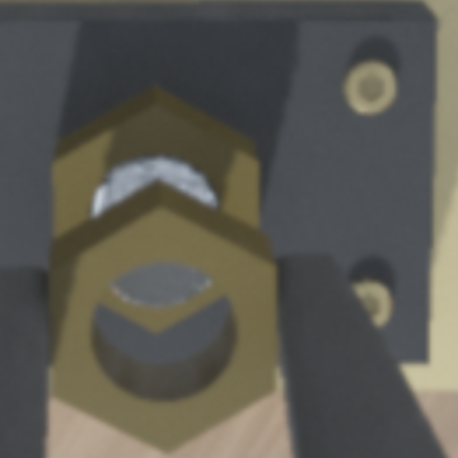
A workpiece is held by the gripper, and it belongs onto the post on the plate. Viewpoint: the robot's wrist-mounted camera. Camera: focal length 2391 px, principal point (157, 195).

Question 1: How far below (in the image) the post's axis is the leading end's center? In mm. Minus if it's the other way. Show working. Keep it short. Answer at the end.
Leading end at (160, 296), post at (157, 246)
Gap along the axis ≈ 2.8 mm
Pushed straight on, it lands at (160, 286)
Its miss has a component of 40.2 px down in the image
Scale that way ≈ 12.88 px/mm
Offset = 40.2 / 12.88 = 3.1 mm
Final answer: 3.1
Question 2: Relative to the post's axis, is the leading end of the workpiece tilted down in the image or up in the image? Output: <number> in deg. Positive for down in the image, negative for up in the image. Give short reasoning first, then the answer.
Leading end at (160, 296)
10 mm back along its center line: (164, 339)
If it were straight, that would be at (163, 334)
The difference has a component of 5.2 px down in the image
At about 13.71 px/mm, that's 5.2 / 13.71 = 0.4 mm
Its back end leans asin(0.4 / 10) = 2° that way, so its leading end points up in the image
Final answer: -2
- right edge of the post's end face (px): (221, 246)
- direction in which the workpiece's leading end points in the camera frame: [-0.02, -0.26, 0.96]
